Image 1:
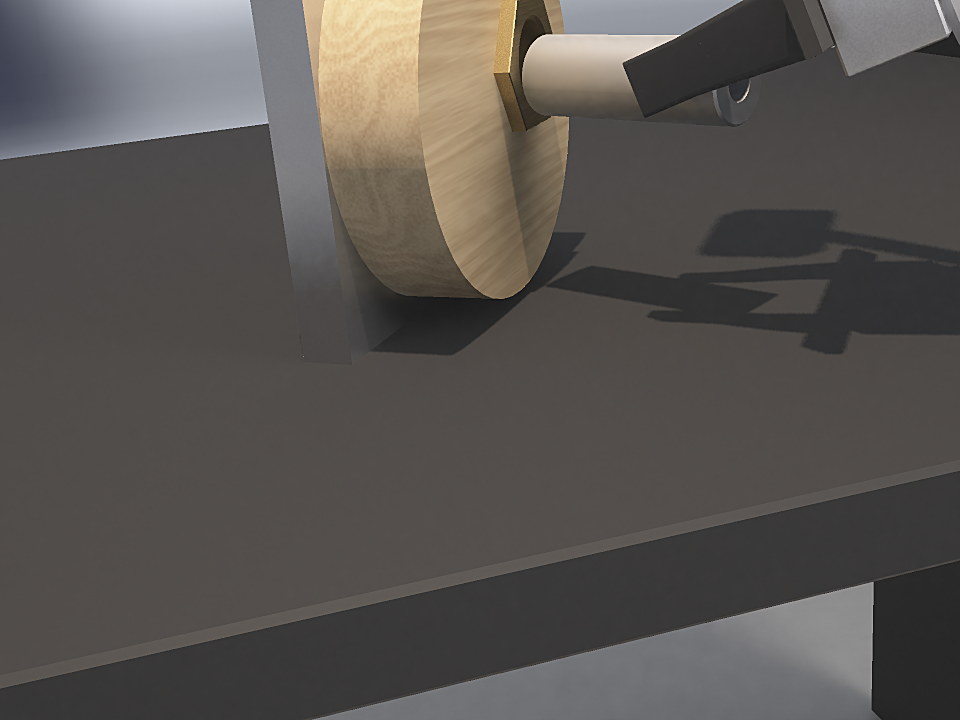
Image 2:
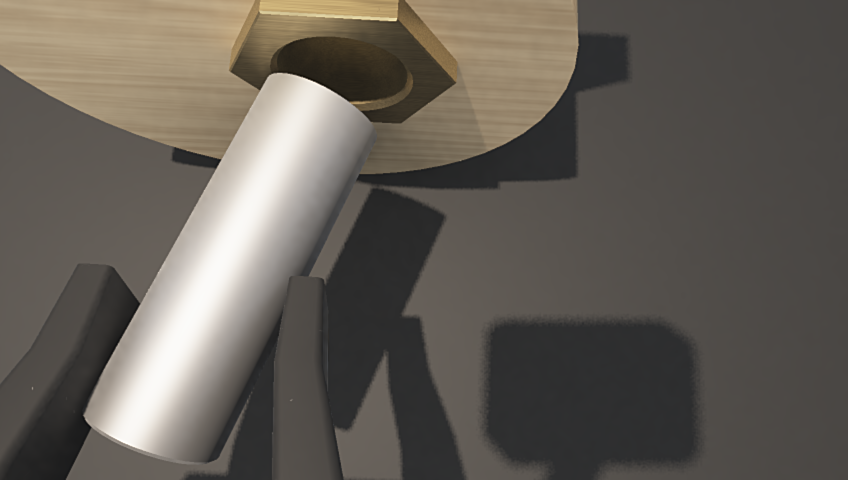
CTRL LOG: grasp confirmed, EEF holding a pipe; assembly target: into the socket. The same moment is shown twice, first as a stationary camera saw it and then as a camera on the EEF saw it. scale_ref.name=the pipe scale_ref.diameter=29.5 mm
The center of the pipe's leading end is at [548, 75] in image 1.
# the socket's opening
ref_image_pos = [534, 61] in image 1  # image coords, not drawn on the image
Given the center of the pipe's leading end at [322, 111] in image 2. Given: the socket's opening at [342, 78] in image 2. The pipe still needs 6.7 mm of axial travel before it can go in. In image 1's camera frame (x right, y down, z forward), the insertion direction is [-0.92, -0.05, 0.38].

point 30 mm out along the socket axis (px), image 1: [611, 57]
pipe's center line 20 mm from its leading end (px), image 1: [590, 76]
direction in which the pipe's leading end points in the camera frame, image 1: [-0.73, -0.18, 0.66]
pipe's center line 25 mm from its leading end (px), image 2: [275, 200]
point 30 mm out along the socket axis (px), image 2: [331, 197]
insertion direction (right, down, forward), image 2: [0.05, -0.97, 0.23]
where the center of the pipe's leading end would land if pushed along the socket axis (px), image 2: [324, 86]
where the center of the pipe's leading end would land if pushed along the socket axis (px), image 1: [531, 75]
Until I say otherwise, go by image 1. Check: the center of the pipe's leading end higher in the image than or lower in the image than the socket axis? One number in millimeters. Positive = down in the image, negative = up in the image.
5.2
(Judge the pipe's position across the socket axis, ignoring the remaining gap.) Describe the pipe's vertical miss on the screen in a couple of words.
Too far down
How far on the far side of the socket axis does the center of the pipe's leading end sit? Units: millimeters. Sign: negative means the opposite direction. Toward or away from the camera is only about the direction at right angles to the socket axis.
-4.3
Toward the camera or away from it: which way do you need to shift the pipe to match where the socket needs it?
Away
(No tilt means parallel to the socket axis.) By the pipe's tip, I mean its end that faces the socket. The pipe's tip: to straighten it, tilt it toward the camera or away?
Toward, by 21°.
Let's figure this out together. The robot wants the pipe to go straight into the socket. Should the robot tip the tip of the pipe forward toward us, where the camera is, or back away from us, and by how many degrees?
Forward toward us, 21 degrees.
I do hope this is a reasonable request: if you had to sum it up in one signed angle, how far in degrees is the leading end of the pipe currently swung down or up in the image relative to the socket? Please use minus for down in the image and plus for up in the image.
+3°
